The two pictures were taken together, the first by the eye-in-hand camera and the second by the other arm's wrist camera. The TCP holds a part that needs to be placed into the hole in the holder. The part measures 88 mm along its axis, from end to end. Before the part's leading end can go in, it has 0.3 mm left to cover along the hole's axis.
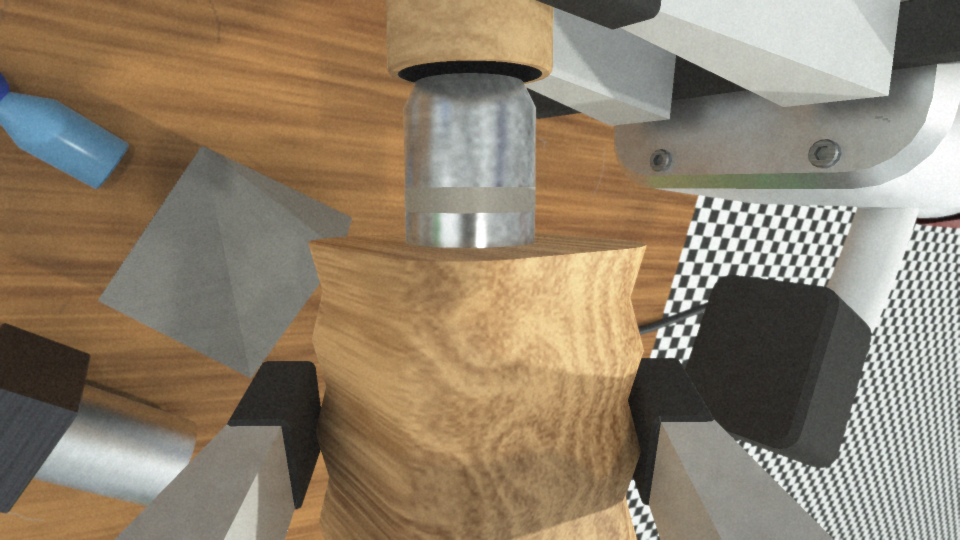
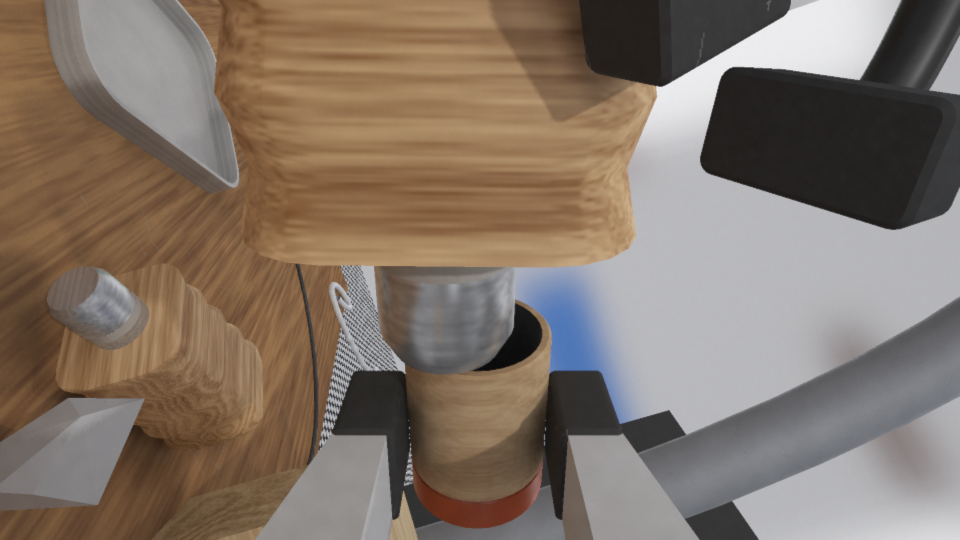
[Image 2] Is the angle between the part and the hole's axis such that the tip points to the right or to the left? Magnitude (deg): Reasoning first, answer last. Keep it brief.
Tip at (447, 340)
30 mm back along its center line: (443, 130)
If it were straight, that would be at (440, 131)
The difference has a component of 2.9 px to the right
At about 8.49 px/mm, that's 2.9 / 8.49 = 0.3 mm
Its rear end leans asin(0.3 / 30) = 1° that way, so its tip points to the left
Final answer: Left, 1°
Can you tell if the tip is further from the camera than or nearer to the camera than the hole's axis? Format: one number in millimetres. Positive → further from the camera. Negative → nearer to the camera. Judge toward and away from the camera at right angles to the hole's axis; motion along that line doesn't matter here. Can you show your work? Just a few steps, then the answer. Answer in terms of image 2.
Image 2: tip at (447, 340), hole at (477, 329)
Image 1: tip at (469, 84), hole at (470, 75)
Let g be the gap along the axis, d the offset away from image 2's camera, and s the offset to the right in image 2
s ≈ -4.4 mm
In image 2 it looks -1.4 mm out along the axis: 0.82 g + 0.57 d + 0.02 s = -1.4
In image 1 it looks -0.1 mm across the axis (right is positive): -0.83 d + 0.55 s = -0.1
Solving: g = 0.3 mm, d = -2.8 mm
Final answer: -2.8
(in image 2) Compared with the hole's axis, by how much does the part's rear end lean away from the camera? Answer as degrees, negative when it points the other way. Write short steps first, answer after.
Tip at (447, 340)
30 mm back along its center line: (443, 130)
If it were straight, that would be at (440, 131)
The difference has a component of 0.5 px further from the camera
At about 2.33 px/mm, that's 0.5 / 2.33 = 0.2 mm
Its rear end leans asin(0.2 / 30) = 0° that way
Final answer: 0
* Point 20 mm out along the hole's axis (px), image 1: (471, 226)
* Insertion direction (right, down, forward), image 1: [0.00, -0.99, -0.13]
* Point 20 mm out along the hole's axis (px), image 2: (477, 202)
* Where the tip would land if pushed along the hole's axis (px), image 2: (447, 341)
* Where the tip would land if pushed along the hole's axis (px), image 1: (469, 82)
